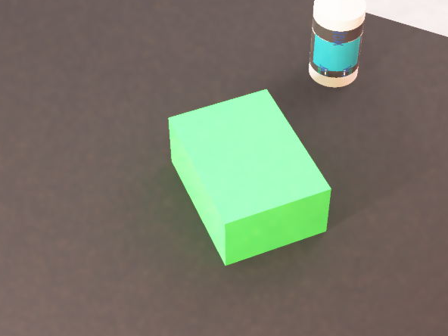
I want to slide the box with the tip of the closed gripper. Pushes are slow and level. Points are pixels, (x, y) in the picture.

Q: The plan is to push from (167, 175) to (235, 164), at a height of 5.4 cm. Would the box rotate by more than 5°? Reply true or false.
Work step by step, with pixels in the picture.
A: In the picture, it goes mostly right.
The center of mass is at (246, 174). Projected to the push's height, it's at (246, 160).
The push's line passes through the center of mass.
Pushing right, through the center of mass, slides it with almost no turn.
Answer: false
